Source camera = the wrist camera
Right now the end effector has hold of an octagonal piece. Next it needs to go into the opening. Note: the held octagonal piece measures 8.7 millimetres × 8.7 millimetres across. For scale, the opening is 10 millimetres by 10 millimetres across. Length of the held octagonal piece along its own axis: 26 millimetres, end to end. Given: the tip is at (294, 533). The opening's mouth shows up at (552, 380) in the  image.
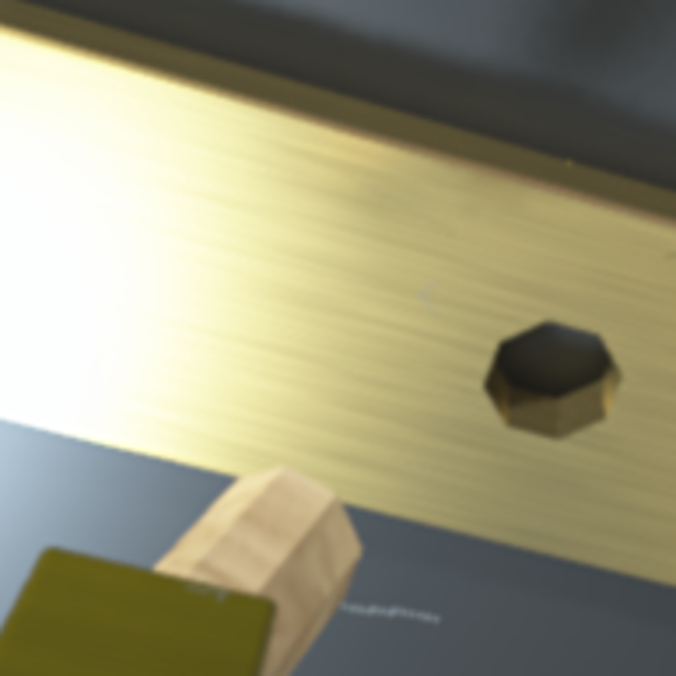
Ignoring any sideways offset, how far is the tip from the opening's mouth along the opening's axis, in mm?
19.6 mm

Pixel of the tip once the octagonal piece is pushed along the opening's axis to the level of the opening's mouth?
(346, 334)

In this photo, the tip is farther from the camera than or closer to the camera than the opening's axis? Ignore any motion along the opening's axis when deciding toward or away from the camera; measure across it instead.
Closer

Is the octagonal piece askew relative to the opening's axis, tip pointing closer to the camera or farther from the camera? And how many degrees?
Farther, 4 deg

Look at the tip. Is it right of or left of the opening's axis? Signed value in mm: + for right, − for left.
-16.0

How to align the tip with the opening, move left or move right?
Right

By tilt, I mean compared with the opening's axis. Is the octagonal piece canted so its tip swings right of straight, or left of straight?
Right

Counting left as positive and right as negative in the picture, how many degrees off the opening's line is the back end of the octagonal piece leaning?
20°
